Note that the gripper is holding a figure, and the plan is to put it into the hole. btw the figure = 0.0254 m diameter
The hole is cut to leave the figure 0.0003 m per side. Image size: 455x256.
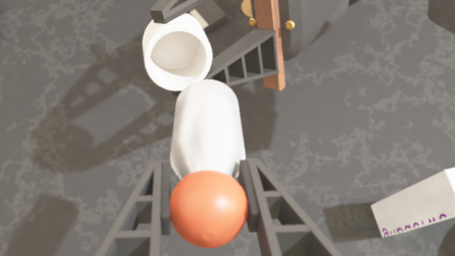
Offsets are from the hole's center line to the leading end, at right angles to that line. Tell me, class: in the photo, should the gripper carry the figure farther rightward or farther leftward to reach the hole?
It should carry it farther leftward.
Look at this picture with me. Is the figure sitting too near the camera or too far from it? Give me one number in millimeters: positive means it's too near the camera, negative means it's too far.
-10.4 mm
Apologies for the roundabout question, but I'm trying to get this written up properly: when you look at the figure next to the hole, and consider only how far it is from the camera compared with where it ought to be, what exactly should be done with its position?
Move it closer to the camera
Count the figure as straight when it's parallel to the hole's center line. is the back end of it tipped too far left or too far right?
left
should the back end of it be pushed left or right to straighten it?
right
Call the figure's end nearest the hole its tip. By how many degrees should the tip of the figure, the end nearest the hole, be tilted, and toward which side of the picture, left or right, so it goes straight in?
9° to the left
